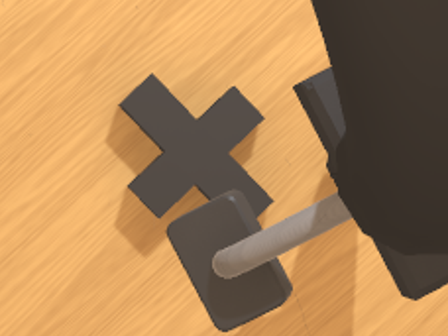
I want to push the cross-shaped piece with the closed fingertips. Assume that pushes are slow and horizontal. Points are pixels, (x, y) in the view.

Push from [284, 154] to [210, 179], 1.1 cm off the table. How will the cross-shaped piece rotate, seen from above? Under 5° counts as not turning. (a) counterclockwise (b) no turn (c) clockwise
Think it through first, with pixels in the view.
In the view, it goes mostly left.
The center of mass is at [195, 152].
The push's line passes below the center of mass.
Pushing left, below the center of mass, turns it clockwise.
Answer: c
